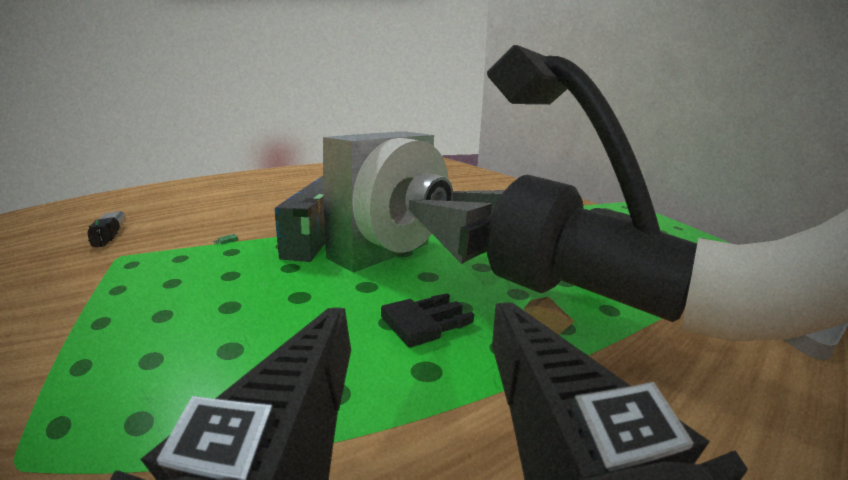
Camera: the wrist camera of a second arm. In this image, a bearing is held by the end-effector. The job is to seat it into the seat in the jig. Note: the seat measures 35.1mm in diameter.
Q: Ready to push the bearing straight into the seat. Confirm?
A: No. Shift the bearing 7.4 mm toward the bottom of the picture and 3.6 mm toward the viewer. Then slide it straight in.
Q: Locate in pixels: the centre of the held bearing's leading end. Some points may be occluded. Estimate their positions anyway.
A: x=421, y=195
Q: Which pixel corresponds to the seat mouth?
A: x=407, y=201
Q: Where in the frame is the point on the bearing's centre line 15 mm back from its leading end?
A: x=437, y=199
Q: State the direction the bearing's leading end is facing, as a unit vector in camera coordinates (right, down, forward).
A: [-0.75, -0.29, 0.60]
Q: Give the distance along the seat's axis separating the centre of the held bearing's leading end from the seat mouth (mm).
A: 9.0 mm
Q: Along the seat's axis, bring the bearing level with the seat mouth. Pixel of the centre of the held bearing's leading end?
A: x=412, y=192
